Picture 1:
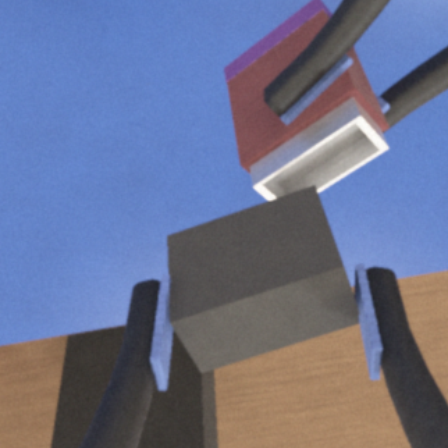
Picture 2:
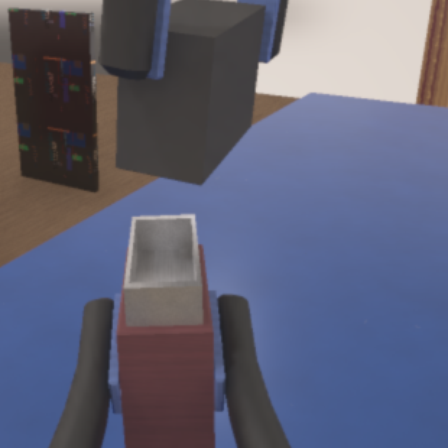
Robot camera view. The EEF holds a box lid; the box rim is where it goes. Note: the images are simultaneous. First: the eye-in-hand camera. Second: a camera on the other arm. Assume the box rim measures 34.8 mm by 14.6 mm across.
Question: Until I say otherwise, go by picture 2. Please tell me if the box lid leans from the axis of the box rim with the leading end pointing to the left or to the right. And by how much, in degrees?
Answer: left, 5°
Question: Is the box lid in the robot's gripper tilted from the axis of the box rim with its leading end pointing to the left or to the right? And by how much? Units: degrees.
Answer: left, 5°
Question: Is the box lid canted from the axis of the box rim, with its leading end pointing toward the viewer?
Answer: no
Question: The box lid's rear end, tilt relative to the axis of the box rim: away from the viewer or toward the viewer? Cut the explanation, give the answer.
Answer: toward
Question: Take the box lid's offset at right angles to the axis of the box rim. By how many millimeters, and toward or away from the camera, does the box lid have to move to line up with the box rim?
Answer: 20.8 mm toward the camera.
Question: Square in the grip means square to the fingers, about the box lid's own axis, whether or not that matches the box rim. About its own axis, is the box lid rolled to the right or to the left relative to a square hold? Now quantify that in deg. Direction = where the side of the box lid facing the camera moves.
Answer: right, 14°
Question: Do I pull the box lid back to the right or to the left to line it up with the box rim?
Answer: left
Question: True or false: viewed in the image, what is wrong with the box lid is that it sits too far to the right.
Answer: True
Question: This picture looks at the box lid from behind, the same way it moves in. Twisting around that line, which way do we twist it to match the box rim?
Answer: Counterclockwise.
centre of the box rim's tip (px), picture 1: [320, 167]
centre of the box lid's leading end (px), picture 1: [251, 236]
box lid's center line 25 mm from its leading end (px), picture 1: [265, 307]
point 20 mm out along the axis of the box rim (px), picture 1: [335, 221]
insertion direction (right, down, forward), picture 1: [-0.11, -0.69, 0.71]
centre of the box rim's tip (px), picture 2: [163, 247]
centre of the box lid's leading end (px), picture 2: [189, 146]
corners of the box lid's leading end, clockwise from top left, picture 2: [115, 168], [179, 115], [251, 127], [201, 186]
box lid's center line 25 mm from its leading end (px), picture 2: [197, 36]
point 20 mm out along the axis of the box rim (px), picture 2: [159, 156]
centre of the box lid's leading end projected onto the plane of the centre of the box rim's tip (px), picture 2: [191, 209]
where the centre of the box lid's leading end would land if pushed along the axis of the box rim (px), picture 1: [245, 194]
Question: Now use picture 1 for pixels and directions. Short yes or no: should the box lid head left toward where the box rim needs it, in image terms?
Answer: No
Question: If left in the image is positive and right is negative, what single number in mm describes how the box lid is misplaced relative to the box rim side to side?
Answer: +21.5 mm
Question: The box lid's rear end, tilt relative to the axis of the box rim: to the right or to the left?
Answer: right
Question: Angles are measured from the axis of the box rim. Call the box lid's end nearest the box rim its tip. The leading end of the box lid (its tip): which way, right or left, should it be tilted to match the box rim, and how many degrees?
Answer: Right, 2°
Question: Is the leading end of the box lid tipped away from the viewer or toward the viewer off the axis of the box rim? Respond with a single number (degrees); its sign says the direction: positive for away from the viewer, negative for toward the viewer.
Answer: 7
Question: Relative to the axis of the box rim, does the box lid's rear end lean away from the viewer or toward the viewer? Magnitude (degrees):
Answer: toward, 7°
